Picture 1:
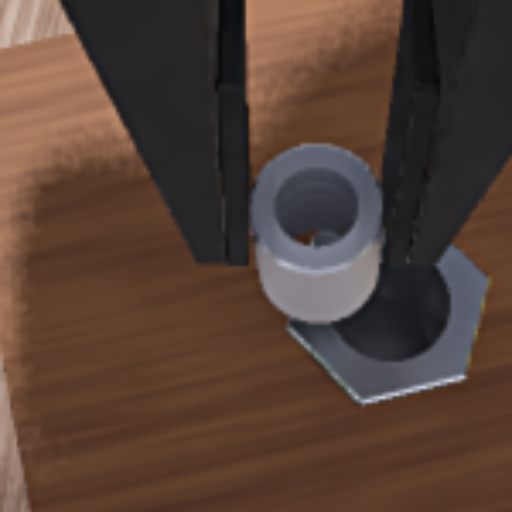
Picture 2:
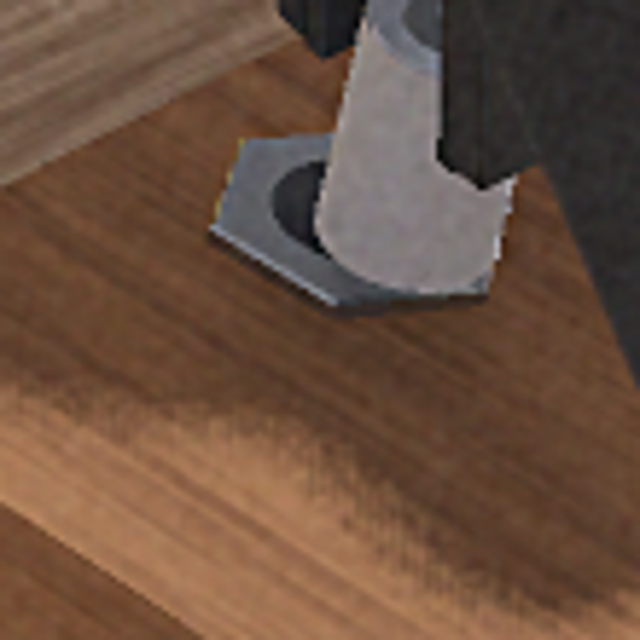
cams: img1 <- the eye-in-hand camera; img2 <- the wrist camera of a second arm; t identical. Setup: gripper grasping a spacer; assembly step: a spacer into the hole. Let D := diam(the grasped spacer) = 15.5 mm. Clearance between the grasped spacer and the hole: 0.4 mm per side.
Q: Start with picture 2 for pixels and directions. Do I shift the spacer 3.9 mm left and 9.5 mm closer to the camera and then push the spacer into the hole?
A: No. That move goes the wrong way. Swing the spacer's back end 3° left, pivoting on its leading end. Shift the spacer 3.9 mm left and 9.5 mm farther from the camera. Then guide it straight in.
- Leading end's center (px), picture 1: (318, 264)
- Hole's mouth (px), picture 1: (390, 302)
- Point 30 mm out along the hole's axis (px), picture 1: (415, 225)
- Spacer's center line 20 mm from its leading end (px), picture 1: (316, 212)
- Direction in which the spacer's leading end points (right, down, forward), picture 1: [0.05, 0.34, 0.94]
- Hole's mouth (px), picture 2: (362, 211)
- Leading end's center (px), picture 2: (404, 235)
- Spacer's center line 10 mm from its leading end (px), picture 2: (428, 142)
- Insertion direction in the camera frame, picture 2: [-0.21, 0.78, 0.58]
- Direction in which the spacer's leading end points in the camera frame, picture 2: [-0.26, 0.76, 0.60]
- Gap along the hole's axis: 5.0 mm
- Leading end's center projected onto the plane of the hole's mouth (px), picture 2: (395, 281)
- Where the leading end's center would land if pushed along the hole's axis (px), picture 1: (317, 276)
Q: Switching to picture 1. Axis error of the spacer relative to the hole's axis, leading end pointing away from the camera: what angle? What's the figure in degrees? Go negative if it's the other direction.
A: 1
